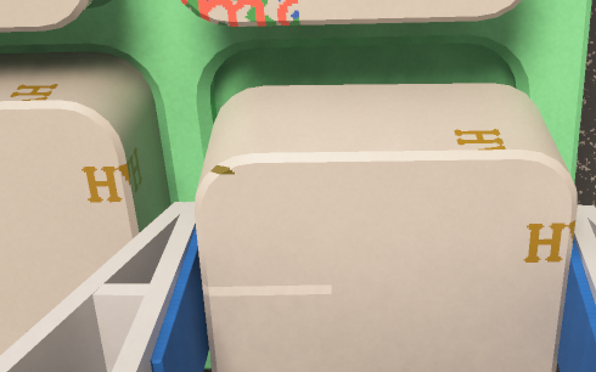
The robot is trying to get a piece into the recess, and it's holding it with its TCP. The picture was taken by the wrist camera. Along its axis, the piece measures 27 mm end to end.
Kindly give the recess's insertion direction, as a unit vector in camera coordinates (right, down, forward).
[0.01, -0.55, 0.83]
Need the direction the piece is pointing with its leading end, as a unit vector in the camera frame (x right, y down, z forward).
[-0.04, -0.55, 0.83]
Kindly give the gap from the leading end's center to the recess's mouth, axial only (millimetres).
14.3 mm
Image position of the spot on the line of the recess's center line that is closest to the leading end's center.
[364, 232]
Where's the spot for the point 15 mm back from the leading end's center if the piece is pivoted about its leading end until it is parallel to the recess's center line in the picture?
[377, 279]
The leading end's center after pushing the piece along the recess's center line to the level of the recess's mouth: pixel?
[378, 194]
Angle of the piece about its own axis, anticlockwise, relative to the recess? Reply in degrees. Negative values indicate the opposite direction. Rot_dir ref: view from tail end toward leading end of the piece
-2
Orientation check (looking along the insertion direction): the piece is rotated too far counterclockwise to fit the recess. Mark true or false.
False
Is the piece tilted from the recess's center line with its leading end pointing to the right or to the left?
Left
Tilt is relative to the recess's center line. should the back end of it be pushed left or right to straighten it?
left
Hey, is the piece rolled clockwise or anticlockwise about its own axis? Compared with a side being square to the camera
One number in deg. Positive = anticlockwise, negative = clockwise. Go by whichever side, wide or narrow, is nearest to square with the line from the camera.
-5
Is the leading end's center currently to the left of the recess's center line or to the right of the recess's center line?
Right
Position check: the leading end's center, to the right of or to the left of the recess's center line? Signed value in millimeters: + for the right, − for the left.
+2.3
